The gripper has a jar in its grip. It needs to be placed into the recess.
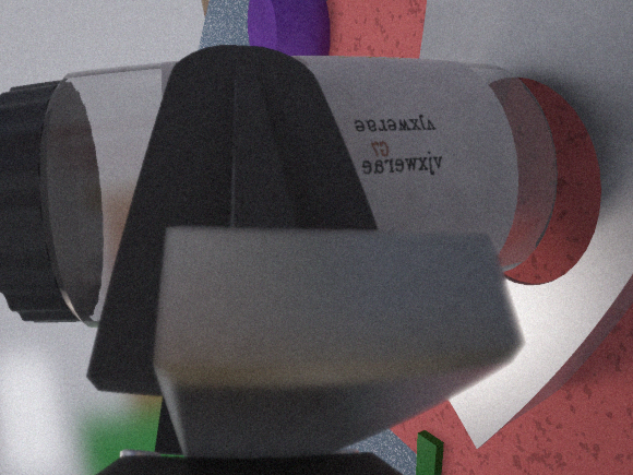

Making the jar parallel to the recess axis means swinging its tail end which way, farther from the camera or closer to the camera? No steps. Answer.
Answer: Closer
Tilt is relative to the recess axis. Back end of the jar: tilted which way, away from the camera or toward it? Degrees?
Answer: Away from the camera, 5°
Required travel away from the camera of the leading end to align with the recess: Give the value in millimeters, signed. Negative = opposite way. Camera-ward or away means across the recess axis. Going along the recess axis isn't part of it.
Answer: 0
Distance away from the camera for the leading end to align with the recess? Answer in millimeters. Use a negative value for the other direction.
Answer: 0
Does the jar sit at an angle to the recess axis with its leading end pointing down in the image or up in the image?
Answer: Down
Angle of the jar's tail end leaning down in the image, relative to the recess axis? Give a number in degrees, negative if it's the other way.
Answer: -4
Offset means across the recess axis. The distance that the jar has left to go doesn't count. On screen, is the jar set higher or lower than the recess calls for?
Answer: higher
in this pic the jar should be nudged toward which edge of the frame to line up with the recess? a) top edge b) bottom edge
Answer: b
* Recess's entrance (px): (515, 183)
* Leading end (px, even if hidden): (486, 168)
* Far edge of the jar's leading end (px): (436, 180)
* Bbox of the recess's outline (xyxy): [450, 77, 600, 284]
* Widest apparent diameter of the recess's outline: 209 px
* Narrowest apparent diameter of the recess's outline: 148 px
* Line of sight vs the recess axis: 39°
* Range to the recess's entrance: 13.4 cm
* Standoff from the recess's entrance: 12 mm
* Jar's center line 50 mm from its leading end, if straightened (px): (334, 194)
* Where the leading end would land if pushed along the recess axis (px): (511, 164)
